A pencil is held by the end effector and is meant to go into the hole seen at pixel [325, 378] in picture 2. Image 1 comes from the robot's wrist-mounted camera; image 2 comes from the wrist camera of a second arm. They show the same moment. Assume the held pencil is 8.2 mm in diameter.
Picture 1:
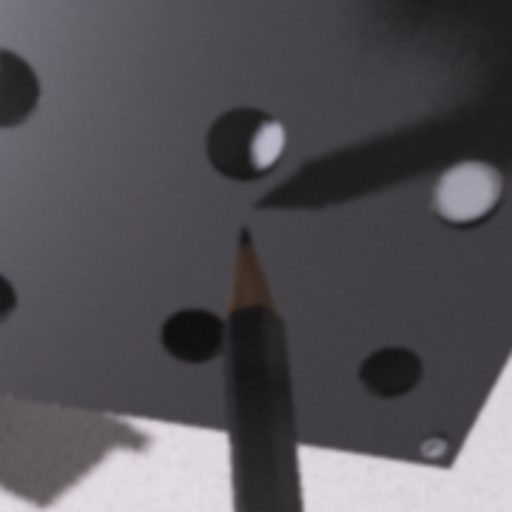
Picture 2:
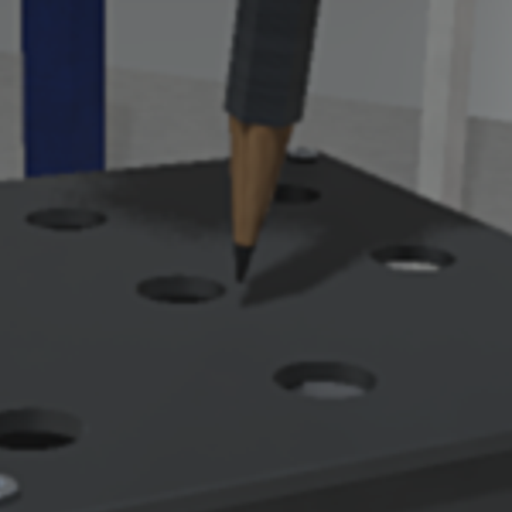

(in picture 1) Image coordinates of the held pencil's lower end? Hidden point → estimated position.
(244, 228)
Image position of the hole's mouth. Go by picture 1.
(194, 336)
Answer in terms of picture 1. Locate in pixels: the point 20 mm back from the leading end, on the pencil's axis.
(253, 337)
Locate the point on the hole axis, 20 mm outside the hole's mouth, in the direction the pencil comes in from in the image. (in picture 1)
(195, 427)
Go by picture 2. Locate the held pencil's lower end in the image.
(239, 281)
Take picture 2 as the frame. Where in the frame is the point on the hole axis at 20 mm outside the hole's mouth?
(335, 178)
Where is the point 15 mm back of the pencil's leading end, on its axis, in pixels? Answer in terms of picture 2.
(258, 146)
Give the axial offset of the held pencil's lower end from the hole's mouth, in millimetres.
3.5 mm
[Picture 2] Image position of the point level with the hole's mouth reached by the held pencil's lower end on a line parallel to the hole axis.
(238, 311)
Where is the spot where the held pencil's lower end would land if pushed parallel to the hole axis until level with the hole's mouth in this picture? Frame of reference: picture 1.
(243, 213)
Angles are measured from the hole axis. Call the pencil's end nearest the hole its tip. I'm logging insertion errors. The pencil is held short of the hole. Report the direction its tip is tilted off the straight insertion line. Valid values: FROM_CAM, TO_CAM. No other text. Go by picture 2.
FROM_CAM
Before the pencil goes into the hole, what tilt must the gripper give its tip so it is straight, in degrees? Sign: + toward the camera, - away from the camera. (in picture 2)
+4°
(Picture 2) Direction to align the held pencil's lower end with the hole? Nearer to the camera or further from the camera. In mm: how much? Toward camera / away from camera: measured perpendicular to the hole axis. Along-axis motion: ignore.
nearer, 19.5 mm
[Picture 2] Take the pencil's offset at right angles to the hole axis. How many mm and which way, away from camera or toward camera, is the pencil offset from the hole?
19.5 mm away from the camera.
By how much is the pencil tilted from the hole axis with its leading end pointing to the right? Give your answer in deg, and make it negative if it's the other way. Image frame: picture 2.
-6
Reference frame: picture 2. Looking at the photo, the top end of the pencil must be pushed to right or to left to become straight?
left
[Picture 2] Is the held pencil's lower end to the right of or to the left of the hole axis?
left
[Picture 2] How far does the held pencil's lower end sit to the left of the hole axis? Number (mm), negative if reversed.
9.1
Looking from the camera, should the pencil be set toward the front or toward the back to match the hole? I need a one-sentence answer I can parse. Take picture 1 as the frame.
It should be set toward the back.
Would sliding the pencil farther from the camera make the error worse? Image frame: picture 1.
No
